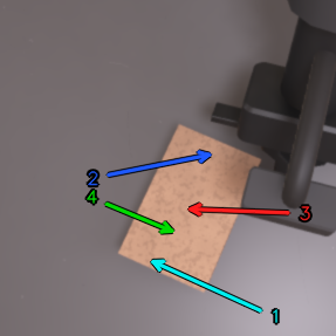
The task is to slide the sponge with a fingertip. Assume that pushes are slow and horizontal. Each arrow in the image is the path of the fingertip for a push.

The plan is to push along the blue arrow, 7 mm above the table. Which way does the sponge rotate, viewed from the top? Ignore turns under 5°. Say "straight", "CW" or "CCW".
CW
